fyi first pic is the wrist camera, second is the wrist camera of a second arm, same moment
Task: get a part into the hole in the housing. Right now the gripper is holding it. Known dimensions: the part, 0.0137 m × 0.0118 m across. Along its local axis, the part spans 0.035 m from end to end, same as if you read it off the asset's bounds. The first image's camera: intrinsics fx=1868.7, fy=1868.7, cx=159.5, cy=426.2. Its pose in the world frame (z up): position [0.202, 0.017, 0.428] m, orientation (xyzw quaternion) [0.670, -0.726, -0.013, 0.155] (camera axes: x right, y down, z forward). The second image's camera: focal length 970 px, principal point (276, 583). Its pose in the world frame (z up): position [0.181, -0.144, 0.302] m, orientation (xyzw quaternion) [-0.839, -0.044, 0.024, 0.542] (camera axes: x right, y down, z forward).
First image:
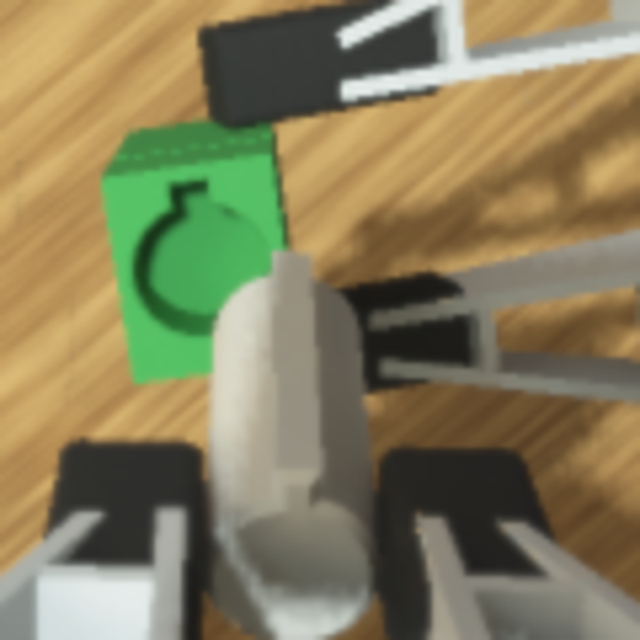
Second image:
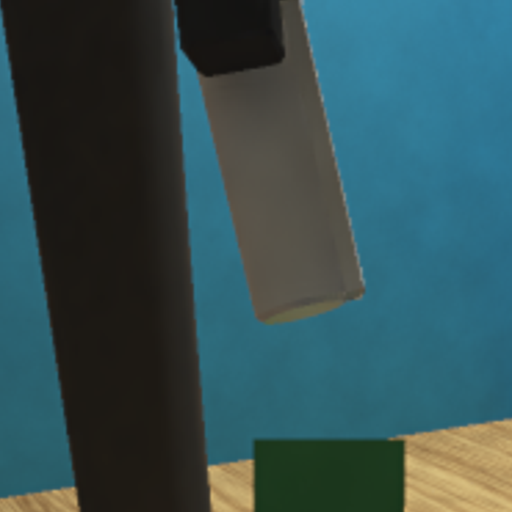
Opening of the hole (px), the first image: (200, 271)
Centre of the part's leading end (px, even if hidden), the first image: (286, 335)
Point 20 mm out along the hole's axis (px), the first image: (190, 321)
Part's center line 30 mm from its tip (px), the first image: (291, 536)
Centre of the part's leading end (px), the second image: (303, 312)
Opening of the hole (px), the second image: (326, 438)
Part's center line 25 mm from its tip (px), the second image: (255, 104)
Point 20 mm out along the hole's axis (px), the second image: (327, 283)
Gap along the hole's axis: 15 mm
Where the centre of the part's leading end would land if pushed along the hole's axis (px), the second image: (303, 438)
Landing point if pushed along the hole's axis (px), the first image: (285, 295)
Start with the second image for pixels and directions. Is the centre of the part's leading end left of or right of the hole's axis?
Left
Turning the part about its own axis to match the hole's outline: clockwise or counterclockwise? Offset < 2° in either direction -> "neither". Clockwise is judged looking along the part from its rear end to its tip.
Counterclockwise
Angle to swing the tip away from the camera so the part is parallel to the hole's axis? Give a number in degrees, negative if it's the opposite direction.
+1
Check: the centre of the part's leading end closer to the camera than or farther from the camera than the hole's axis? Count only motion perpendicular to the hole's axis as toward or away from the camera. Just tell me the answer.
Closer
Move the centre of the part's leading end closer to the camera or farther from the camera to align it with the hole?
Farther
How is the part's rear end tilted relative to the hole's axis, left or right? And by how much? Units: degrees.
Left, 14°
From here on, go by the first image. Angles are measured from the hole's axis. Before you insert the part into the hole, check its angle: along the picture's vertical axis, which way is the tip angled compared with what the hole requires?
Up
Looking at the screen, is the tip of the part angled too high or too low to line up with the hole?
Too high
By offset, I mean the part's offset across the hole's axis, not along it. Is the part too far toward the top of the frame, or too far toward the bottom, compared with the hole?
Too far toward the bottom
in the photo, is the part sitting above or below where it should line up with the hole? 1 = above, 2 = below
2
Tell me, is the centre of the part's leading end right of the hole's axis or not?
Yes
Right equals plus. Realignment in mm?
-8 mm
